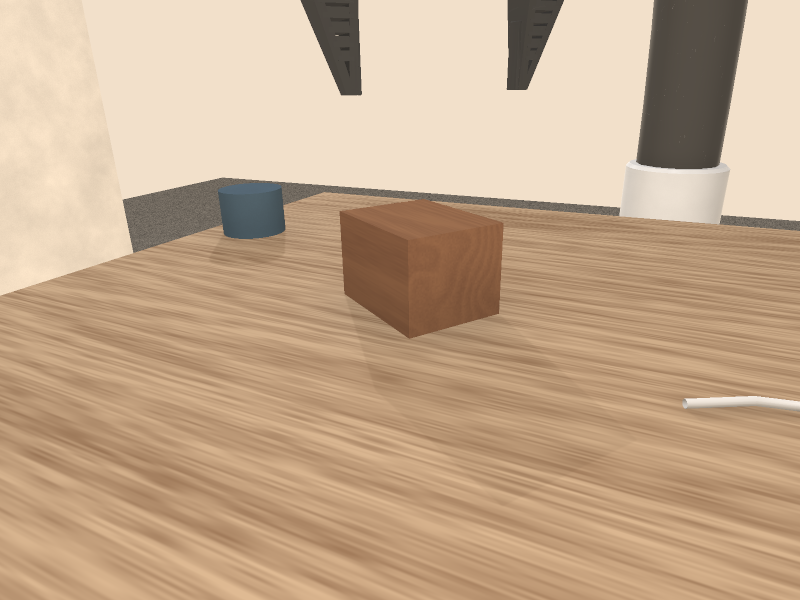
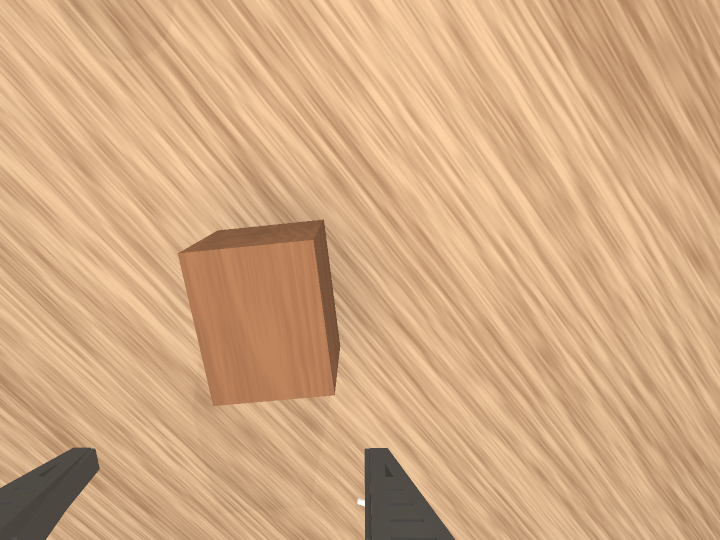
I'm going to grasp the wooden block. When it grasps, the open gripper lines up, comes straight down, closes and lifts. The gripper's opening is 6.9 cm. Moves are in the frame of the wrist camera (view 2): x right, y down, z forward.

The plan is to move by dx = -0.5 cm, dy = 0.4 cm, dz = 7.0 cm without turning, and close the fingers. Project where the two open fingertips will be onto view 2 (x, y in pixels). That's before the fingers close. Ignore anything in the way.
(188, 394) and (351, 394)

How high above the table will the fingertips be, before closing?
2.9 cm

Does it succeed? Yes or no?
No
